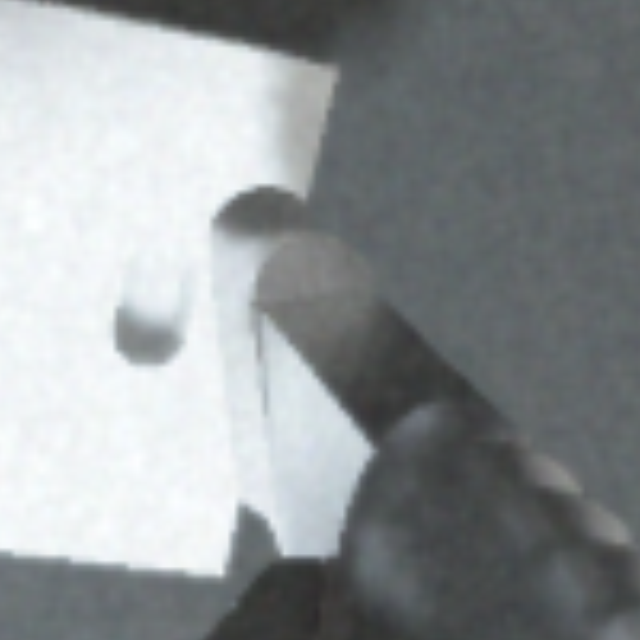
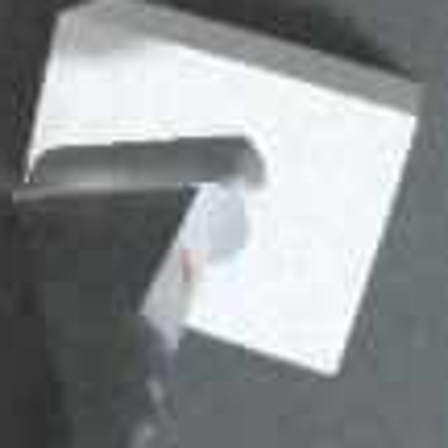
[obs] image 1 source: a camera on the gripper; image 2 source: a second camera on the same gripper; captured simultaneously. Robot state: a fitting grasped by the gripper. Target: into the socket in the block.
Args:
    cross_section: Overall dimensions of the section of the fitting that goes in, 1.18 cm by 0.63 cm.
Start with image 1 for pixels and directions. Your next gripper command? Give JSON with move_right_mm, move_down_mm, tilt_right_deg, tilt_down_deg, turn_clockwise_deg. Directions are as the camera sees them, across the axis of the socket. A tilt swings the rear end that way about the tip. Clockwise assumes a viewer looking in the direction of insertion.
{"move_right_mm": -3.5, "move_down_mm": 1.8, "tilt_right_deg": 4, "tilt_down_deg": -3, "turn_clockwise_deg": 20}
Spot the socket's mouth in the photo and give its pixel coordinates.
[156, 302]
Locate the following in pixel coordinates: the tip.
[259, 335]
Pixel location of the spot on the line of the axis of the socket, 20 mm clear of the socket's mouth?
[211, 352]
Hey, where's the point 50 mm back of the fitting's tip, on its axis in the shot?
[447, 579]
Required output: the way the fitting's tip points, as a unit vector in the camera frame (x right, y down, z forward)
[-0.36, -0.34, 0.87]
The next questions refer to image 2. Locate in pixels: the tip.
[155, 161]
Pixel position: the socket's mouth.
[209, 146]
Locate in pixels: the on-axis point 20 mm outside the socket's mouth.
[175, 183]
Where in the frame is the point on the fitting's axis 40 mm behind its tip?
[67, 300]
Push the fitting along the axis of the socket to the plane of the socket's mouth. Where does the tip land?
[196, 121]
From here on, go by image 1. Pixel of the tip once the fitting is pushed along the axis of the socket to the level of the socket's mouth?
[190, 280]
